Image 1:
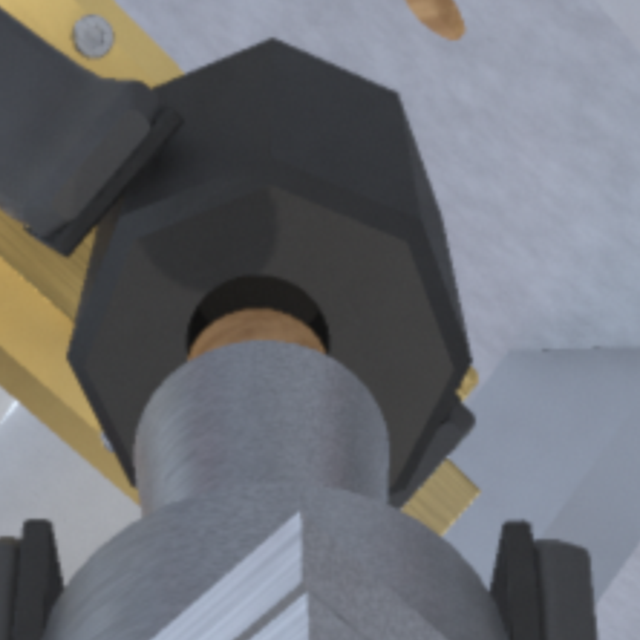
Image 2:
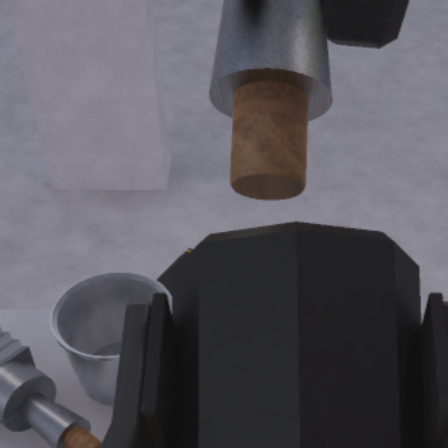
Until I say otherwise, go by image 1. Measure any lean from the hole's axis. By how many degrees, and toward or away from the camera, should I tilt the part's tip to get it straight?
2 degrees, away from the camera.

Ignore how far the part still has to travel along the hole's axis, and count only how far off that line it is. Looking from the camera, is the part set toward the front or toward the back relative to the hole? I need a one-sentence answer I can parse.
It is set toward the front.

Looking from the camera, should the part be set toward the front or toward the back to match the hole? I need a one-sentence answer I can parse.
It should be set toward the back.

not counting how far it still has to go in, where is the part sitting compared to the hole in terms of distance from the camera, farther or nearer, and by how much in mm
nearer, 2.3 mm

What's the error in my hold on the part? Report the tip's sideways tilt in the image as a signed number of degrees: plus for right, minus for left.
-2°
